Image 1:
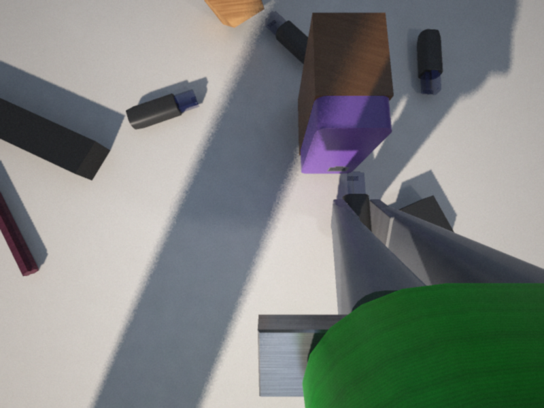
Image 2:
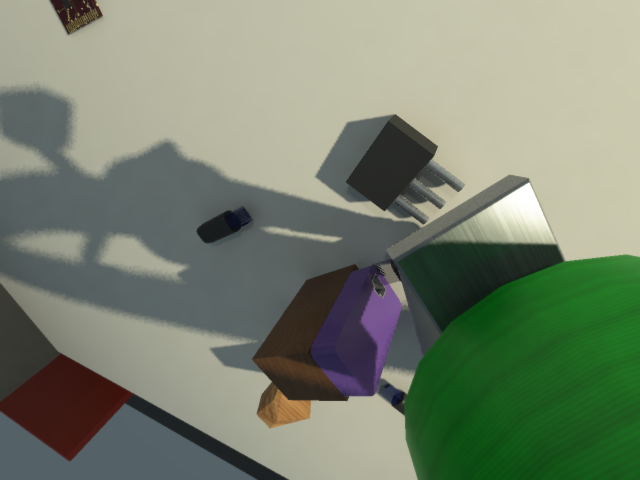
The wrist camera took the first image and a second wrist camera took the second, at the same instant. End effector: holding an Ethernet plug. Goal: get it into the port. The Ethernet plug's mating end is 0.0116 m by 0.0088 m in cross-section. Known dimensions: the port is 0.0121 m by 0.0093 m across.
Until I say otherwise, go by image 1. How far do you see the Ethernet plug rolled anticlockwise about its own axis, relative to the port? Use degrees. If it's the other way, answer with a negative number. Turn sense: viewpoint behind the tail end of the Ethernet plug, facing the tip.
0
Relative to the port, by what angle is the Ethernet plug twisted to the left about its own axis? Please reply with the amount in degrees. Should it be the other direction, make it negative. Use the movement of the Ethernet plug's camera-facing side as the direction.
0
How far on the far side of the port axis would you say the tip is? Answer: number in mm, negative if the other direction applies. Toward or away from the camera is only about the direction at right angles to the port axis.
0
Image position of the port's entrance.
[337, 169]
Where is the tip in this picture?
[353, 173]
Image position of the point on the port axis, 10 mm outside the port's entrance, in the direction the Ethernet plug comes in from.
[338, 183]
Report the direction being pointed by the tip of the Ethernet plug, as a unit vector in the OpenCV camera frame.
[0.00, -0.98, 0.19]
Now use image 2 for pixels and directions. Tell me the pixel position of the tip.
[375, 275]
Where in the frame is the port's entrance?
[379, 285]
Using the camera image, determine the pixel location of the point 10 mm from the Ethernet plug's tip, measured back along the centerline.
[390, 271]
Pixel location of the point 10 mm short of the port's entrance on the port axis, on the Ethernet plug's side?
[393, 282]
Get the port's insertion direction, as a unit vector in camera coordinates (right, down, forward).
[-0.72, 0.30, 0.63]
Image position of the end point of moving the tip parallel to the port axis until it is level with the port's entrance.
[369, 277]
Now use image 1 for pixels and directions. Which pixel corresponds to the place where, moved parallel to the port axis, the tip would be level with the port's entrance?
[353, 167]
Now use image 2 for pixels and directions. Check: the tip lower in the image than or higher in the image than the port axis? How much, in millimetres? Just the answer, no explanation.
6 mm higher
